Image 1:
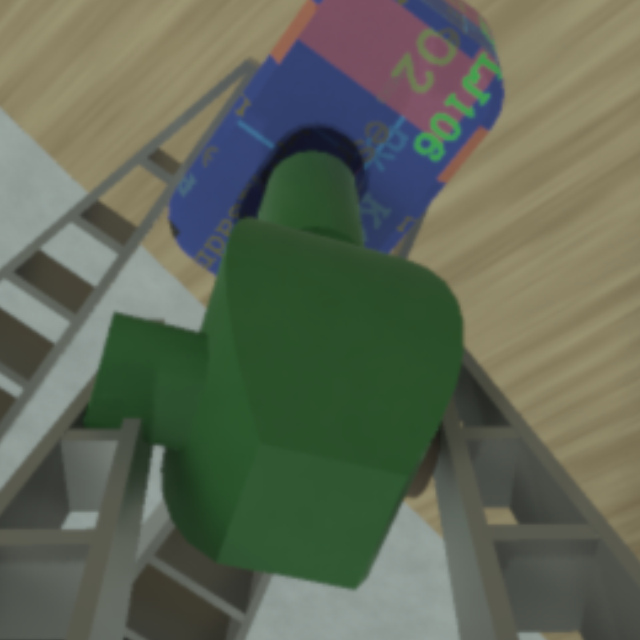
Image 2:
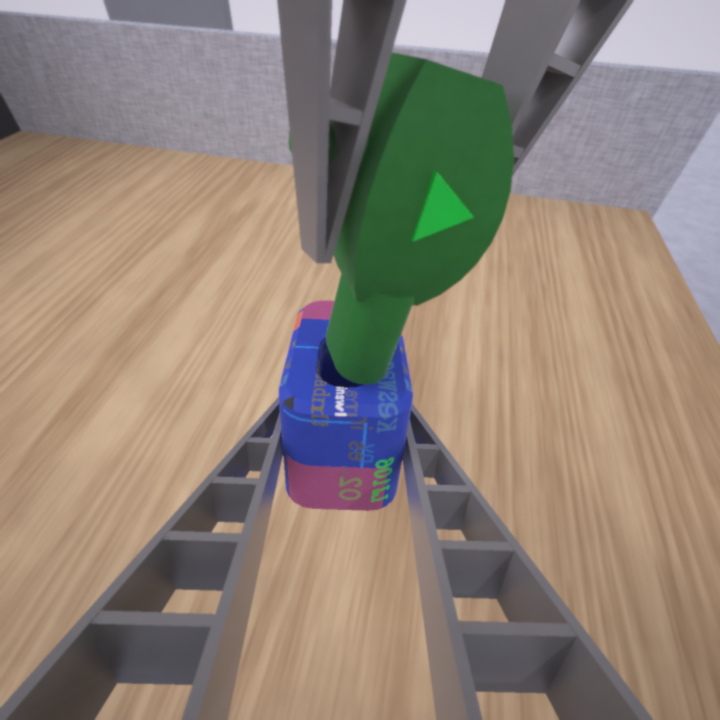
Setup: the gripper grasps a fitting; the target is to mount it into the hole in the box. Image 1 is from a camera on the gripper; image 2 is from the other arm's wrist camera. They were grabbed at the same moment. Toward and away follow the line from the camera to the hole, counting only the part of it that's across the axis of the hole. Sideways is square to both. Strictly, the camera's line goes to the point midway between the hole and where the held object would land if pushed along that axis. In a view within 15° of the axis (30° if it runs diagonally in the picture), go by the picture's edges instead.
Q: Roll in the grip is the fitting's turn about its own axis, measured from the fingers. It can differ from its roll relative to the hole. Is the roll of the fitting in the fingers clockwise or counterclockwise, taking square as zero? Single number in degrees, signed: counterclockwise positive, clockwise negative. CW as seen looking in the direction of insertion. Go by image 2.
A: -16
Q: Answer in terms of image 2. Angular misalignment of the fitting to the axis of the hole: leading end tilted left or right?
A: left
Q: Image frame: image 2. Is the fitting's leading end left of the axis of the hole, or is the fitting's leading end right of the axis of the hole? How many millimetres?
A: right, 1.7 mm
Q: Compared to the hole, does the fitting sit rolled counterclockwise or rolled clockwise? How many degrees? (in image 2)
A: counterclockwise, 17°
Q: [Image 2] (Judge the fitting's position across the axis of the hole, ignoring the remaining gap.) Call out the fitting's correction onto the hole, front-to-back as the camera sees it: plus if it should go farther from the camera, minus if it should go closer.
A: +1.5 mm
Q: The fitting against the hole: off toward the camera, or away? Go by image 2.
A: toward the camera
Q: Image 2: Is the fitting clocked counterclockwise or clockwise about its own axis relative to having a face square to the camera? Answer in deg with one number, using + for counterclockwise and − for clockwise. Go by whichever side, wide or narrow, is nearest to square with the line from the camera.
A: 27
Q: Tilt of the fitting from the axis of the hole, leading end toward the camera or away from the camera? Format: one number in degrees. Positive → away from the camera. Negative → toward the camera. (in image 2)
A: 1
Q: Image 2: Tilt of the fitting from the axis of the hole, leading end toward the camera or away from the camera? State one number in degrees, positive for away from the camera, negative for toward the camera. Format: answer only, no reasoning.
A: 1
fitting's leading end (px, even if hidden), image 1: (302, 216)
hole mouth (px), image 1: (300, 196)
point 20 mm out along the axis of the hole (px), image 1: (274, 255)
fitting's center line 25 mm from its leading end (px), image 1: (305, 326)
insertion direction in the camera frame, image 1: [0.11, -0.36, 0.93]
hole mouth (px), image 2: (346, 357)
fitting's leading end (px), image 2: (354, 355)
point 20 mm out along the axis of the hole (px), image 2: (350, 273)
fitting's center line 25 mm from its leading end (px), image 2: (387, 249)
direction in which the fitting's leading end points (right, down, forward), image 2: [-0.24, 0.78, 0.57]
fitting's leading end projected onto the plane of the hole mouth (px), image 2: (353, 361)
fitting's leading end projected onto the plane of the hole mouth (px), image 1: (303, 212)
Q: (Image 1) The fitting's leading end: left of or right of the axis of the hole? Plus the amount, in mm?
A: right, 1.2 mm
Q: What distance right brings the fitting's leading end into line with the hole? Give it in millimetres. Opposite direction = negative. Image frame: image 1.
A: -1.2
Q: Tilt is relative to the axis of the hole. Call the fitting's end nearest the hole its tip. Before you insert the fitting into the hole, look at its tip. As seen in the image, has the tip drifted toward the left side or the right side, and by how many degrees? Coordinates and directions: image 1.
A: The left side, 11 degrees
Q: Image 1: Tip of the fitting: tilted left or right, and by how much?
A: Left by 11°
